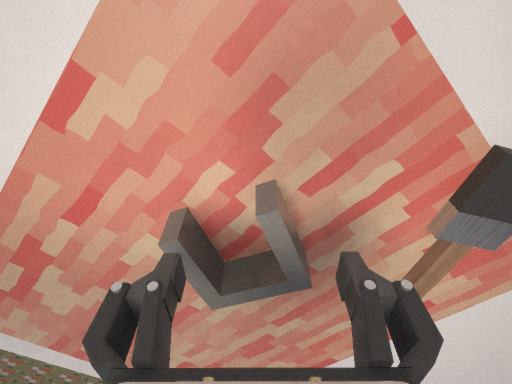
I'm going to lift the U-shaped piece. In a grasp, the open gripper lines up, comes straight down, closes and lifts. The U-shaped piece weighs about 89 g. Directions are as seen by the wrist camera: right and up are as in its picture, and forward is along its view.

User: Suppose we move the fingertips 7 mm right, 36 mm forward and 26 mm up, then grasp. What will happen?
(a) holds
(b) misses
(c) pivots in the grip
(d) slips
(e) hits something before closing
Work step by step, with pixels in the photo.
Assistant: Open fingertips: (209, 210) and (333, 208)
Their height above the table: 23 mm
Way in: clear.
The fingers overlap it by 10 mm from their tips.
Width at the pads: 19 mm
Once gripped, the pads press on it head-on.
Weight: about 89 g
Center of mass: (245, 256), 53 mm horizontally from the middle of where it's gripped
The pads can hold that.
Answer: a

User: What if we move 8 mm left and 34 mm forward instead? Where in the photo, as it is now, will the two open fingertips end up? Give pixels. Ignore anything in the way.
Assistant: (184, 251) and (308, 250)

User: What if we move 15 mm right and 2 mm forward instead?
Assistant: (214, 265) and (366, 264)

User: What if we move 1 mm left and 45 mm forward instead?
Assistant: (199, 248) and (316, 247)
